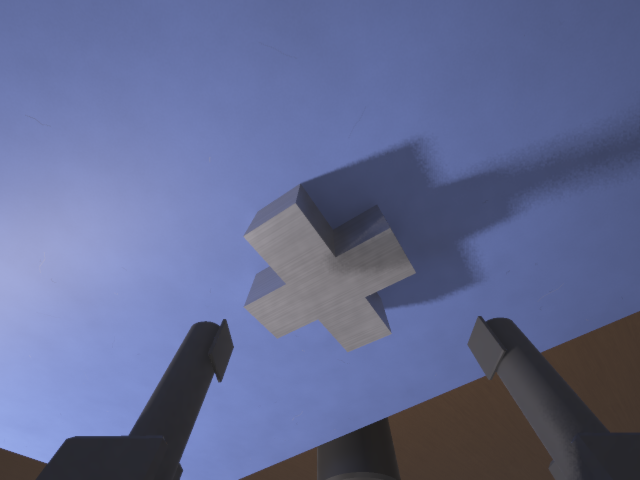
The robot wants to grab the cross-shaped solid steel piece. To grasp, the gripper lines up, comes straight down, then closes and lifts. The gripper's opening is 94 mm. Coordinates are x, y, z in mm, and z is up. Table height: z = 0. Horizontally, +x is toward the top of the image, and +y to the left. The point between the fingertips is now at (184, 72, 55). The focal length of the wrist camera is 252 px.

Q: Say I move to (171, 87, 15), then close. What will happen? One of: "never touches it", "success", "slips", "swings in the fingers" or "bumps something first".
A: success

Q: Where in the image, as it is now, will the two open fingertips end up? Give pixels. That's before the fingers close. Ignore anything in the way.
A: (229, 292) and (399, 290)

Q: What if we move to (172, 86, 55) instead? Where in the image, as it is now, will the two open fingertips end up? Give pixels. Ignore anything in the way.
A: (202, 353) and (429, 351)

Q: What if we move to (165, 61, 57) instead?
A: (261, 368) and (486, 366)

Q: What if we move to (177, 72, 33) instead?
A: (247, 307) and (443, 304)

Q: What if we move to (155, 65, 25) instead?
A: (268, 325) and (440, 323)

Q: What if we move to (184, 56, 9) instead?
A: (284, 267) and (456, 264)

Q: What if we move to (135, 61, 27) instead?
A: (277, 353) and (440, 351)
